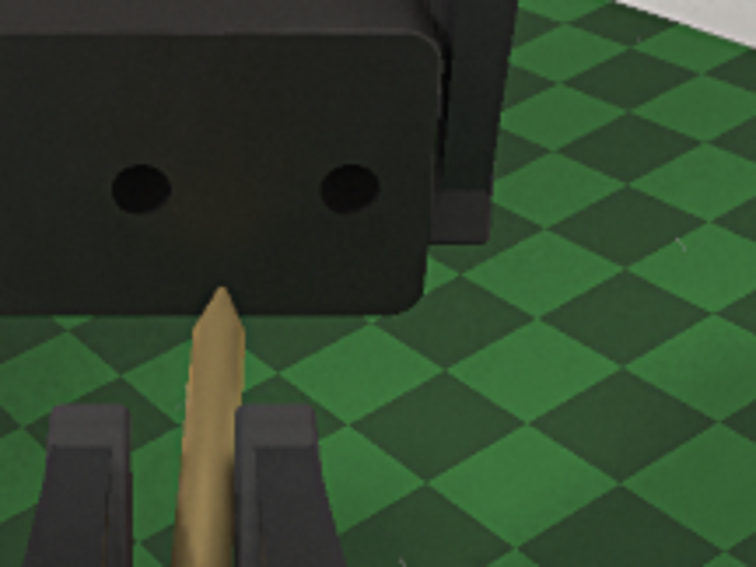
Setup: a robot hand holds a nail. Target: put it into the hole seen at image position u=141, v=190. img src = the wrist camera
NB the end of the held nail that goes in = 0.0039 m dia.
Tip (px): (222, 289)
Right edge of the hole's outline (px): (171, 190)
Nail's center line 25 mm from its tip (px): (205, 517)
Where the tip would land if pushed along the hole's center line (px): (221, 267)

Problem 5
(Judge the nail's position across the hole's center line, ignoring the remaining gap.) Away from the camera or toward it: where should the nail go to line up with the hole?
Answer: Toward it

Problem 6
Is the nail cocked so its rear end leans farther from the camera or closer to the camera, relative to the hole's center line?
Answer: Farther

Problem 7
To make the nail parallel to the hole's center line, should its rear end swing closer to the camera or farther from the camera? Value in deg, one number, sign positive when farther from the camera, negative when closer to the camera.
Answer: -2

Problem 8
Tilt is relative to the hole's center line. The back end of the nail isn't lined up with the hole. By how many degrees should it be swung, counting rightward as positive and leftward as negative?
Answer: +4°

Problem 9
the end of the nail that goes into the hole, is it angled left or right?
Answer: right

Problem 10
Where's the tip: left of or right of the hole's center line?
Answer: Right

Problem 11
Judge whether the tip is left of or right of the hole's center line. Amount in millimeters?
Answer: Right, 6 mm
